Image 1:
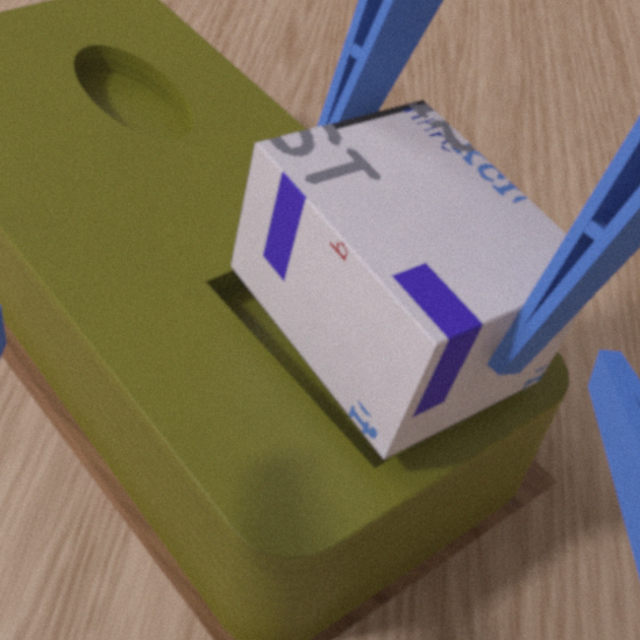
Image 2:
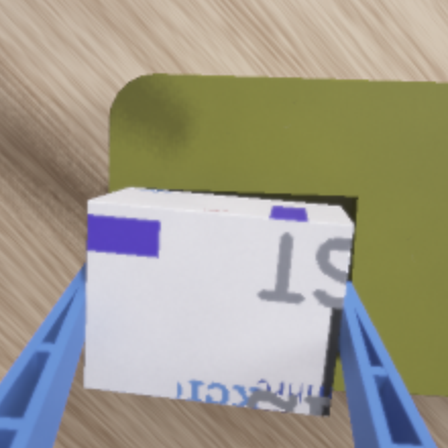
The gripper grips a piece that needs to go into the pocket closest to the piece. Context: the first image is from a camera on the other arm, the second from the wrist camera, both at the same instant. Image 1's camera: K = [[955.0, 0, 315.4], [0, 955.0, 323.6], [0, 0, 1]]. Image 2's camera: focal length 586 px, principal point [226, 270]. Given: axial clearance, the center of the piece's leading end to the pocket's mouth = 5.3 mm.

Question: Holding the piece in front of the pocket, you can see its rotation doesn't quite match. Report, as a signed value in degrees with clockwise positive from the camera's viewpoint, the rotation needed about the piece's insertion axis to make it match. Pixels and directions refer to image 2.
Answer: -3 degrees
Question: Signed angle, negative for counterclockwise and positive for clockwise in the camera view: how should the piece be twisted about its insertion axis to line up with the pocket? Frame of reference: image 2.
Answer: -3°
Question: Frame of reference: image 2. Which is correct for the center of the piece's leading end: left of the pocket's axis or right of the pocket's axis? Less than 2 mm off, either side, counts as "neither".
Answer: left
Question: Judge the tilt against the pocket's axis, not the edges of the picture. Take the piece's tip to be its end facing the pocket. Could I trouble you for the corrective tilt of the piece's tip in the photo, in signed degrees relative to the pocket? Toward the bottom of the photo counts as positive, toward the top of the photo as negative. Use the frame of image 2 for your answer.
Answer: +3°
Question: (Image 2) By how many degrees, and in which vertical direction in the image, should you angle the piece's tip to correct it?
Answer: 3° down
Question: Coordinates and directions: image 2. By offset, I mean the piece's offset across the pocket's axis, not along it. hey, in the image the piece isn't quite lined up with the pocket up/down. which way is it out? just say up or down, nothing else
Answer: up
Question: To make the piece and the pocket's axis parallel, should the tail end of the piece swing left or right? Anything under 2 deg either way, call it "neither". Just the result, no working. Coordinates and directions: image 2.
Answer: right
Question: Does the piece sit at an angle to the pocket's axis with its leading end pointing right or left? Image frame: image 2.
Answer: right
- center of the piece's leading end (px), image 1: [383, 324]
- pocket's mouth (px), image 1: [368, 325]
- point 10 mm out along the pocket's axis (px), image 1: [376, 292]
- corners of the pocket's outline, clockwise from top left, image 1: [205, 281], [364, 213], [537, 370], [374, 468]
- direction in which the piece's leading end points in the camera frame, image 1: [-0.20, 0.66, 0.73]
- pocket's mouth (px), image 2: [244, 276]
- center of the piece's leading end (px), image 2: [227, 275]
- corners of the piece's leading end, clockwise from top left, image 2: [130, 187], [340, 206], [321, 360], [124, 338]
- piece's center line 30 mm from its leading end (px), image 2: [212, 307]
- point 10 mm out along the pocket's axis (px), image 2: [244, 283]
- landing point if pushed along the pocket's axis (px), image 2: [228, 272]
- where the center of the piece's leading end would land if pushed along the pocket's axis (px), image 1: [378, 340]
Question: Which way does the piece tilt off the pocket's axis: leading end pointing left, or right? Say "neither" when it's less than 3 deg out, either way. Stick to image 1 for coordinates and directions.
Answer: left
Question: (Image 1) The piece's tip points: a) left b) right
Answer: a
